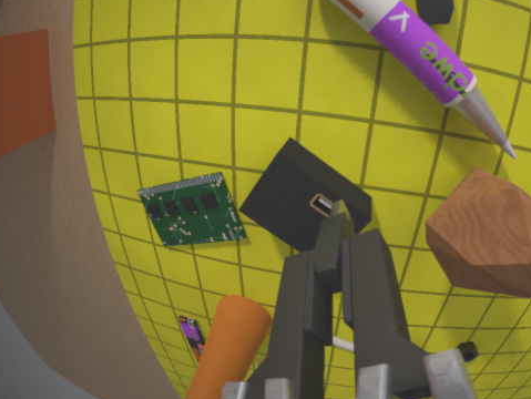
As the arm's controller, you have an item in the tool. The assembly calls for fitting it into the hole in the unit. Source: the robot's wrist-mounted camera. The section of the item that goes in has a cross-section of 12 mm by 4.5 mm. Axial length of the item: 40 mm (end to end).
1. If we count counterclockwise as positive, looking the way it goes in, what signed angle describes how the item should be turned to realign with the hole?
27°
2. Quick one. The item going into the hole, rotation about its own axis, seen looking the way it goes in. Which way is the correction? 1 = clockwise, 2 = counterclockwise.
2
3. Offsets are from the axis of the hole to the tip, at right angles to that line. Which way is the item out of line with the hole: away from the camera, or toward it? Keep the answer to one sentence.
It is out of line toward the camera.
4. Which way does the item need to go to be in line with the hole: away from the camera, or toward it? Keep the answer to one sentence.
It needs to go away from the camera.
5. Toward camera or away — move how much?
2.9 mm away from the camera.
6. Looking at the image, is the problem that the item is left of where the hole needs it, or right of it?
It's right of it.
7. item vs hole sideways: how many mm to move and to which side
6.9 mm, left
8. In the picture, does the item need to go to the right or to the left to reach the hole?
It needs to go to the left.
